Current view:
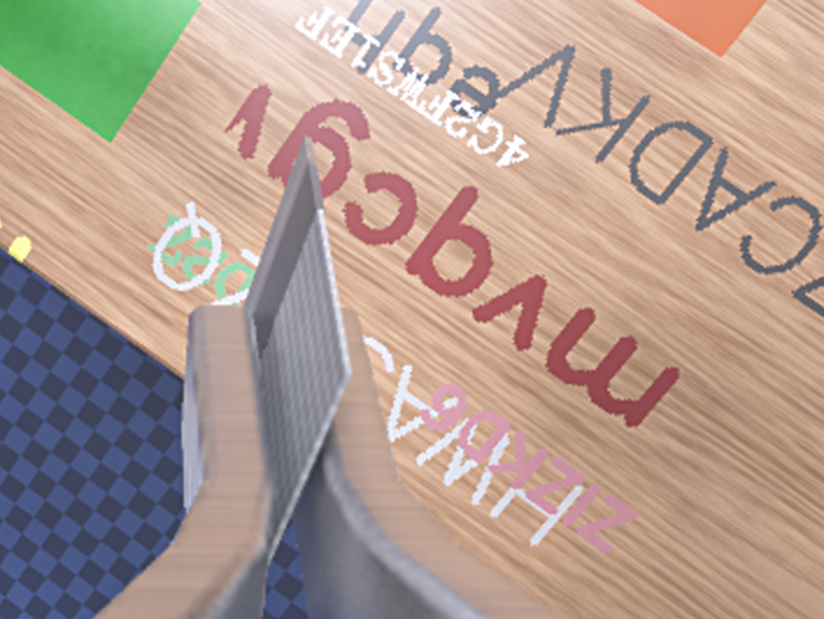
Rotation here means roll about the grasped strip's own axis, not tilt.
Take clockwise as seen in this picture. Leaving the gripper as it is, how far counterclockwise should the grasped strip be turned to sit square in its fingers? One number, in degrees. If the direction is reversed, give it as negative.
+12
